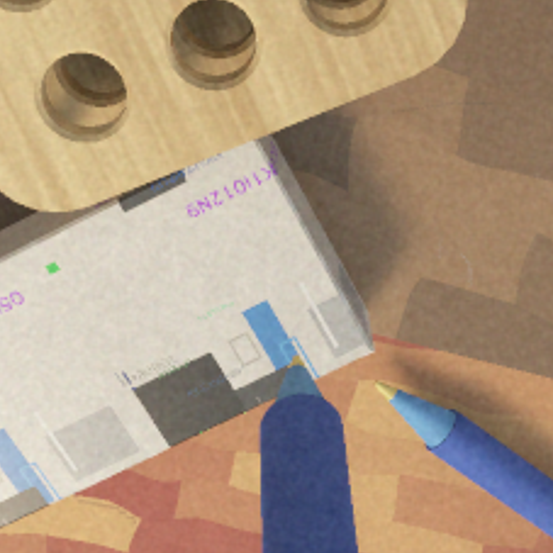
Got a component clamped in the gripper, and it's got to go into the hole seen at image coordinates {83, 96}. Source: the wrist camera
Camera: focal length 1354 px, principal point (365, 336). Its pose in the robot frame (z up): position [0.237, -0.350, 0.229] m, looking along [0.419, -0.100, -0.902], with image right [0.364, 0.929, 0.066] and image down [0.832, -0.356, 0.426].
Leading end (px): (296, 358)
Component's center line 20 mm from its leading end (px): (302, 447)
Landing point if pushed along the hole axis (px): (291, 239)
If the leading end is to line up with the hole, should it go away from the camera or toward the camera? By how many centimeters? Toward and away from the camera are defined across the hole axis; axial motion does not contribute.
1.59 cm toward
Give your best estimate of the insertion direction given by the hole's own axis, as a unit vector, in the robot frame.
[0.00, 0.00, -1.00]
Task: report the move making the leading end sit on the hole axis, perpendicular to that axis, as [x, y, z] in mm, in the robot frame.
[-31.3, -18.7, 0.0]
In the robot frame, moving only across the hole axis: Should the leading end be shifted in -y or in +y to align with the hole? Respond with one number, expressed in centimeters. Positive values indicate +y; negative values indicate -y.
-1.87
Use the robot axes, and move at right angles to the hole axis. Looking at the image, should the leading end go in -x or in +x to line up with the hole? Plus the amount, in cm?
3.13 cm -x
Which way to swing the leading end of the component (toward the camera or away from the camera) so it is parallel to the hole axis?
Away
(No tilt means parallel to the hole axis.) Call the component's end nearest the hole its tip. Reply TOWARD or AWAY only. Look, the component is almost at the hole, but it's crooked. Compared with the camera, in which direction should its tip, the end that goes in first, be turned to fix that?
AWAY
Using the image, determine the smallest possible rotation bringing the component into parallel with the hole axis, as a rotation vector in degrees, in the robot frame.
[0, -3, 0]
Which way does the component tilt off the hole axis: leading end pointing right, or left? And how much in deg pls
1° left
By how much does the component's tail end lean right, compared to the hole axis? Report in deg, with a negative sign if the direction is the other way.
1
